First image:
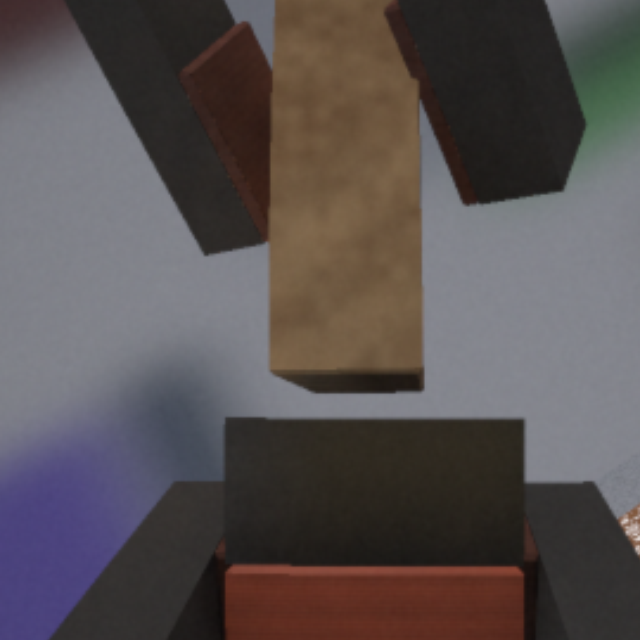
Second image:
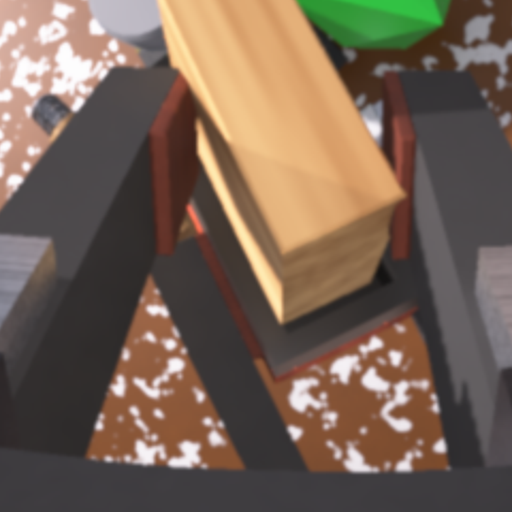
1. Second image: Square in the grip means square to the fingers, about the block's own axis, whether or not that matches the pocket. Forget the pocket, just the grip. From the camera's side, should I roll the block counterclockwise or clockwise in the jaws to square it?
clockwise

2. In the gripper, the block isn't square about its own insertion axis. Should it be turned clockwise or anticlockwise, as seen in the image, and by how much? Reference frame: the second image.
clockwise, 27°

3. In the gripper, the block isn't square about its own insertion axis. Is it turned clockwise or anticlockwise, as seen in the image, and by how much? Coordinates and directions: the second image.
anticlockwise, 27°

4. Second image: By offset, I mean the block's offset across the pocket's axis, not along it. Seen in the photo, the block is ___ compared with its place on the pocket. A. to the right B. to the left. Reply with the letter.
B

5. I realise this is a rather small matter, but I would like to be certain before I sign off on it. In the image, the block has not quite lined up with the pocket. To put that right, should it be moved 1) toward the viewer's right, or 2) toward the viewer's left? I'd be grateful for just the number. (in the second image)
1

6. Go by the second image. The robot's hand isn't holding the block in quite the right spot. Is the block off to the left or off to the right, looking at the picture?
It's off to the left.

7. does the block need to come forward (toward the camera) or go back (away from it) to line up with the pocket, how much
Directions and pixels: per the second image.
back, 2.7 mm
